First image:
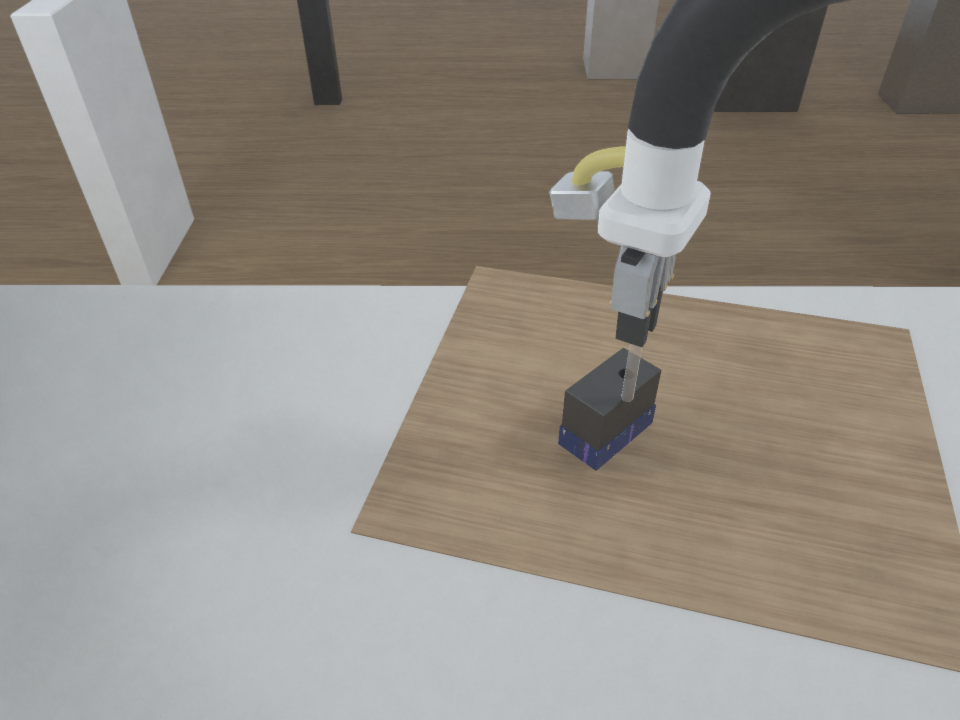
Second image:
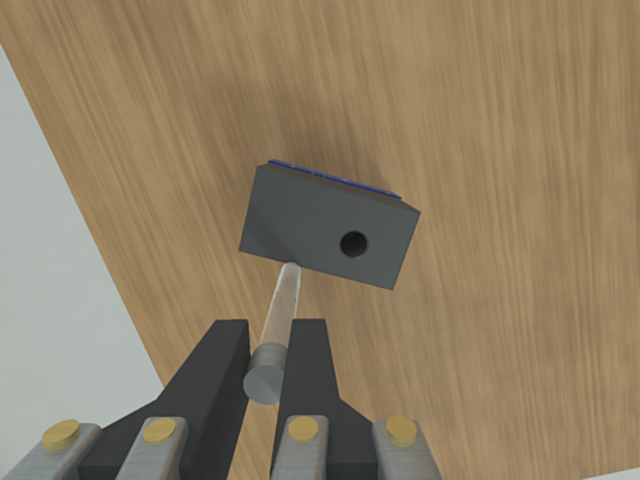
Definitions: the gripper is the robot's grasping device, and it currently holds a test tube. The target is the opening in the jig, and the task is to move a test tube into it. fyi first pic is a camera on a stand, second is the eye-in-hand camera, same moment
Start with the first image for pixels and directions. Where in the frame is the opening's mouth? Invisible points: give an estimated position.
(626, 373)
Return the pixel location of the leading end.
(627, 398)
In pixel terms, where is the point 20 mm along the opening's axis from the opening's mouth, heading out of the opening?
(629, 356)
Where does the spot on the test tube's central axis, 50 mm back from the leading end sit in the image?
(634, 354)
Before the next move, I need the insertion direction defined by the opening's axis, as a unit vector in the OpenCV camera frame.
[0.01, 0.74, 0.67]
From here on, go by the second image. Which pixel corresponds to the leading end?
(291, 271)
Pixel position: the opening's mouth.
(353, 245)
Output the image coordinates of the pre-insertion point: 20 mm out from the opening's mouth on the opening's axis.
(358, 257)
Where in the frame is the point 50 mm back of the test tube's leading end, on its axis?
(280, 321)
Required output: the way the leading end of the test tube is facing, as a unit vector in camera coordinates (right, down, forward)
[-0.01, -0.26, 0.97]
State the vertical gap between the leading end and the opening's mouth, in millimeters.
2.2 mm
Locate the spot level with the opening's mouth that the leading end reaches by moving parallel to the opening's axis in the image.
(291, 269)
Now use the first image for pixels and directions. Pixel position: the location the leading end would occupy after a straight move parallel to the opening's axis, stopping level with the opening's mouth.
(626, 400)
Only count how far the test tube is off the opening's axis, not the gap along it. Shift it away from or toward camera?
Away
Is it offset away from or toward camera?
Toward
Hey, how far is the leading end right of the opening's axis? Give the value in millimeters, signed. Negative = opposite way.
4.0
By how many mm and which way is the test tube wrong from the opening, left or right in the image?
4.0 mm right
